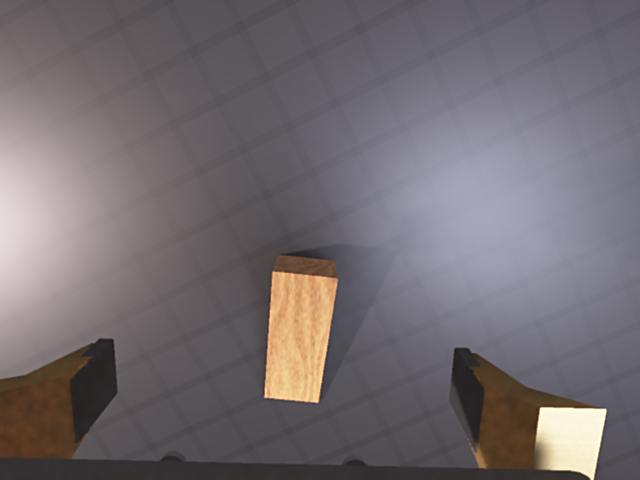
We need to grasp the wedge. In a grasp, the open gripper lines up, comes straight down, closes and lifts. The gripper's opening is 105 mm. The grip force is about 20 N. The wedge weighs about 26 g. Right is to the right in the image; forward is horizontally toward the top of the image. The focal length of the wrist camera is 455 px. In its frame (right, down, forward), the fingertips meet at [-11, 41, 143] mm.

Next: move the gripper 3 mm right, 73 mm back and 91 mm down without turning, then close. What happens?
A finger catches its edge, and pushes it aside.
